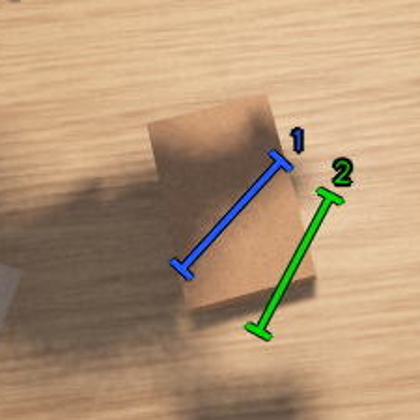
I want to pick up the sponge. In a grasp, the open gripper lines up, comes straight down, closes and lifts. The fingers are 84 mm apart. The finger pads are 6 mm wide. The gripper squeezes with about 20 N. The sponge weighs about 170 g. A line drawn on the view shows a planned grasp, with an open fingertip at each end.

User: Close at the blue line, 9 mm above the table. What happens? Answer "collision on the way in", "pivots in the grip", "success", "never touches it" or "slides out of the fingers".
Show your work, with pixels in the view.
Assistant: Open fingertips: (181, 269) and (280, 160)
Way in: a finger hits the sponge at (277, 143).
Answer: collision on the way in
